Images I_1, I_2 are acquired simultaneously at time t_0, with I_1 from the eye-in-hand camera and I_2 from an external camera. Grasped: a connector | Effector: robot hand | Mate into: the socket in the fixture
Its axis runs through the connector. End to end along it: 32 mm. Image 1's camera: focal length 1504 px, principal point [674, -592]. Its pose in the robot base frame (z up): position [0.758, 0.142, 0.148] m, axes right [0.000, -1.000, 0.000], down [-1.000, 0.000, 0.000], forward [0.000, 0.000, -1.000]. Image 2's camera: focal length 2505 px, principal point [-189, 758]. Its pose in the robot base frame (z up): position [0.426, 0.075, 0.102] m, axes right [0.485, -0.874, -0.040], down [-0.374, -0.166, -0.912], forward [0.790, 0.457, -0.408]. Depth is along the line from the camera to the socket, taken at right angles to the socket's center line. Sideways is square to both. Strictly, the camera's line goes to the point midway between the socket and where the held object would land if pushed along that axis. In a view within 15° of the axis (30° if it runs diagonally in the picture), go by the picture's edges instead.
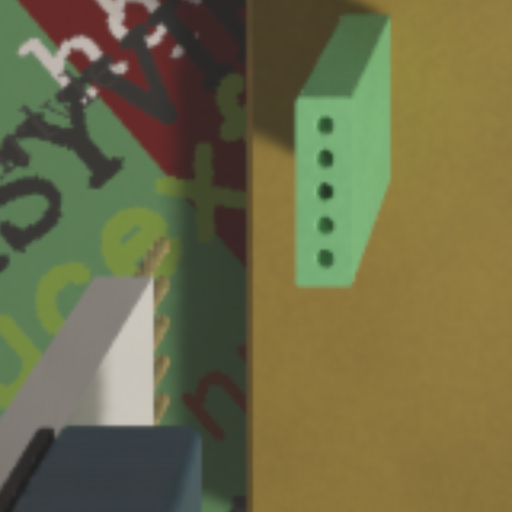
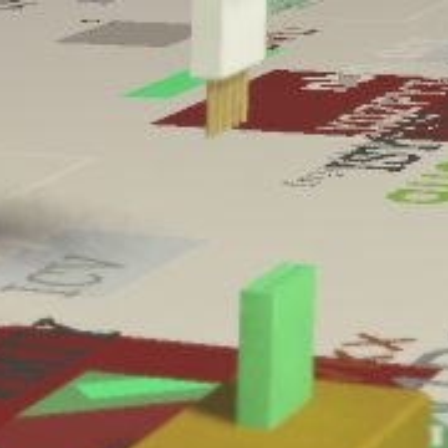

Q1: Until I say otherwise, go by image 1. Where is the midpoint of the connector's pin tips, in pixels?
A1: [161, 322]

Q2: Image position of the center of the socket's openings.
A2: [324, 192]

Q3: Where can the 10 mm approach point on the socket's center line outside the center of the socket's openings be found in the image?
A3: [290, 267]

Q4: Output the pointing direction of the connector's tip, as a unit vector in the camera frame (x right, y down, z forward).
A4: [0.00, 0.00, 1.00]

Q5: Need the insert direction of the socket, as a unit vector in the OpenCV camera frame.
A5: [0.00, 0.00, 1.00]

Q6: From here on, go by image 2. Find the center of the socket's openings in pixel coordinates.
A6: [279, 277]

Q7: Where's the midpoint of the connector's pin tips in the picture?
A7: [226, 129]

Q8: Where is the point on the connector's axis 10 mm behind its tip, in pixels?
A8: [228, 37]

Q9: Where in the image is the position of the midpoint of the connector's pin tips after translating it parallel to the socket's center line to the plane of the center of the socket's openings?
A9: [222, 272]

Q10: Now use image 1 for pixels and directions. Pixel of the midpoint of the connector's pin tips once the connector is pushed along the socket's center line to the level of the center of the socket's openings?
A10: [234, 192]

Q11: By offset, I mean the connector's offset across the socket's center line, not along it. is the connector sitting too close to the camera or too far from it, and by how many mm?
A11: too far from the camera, 3.1 mm
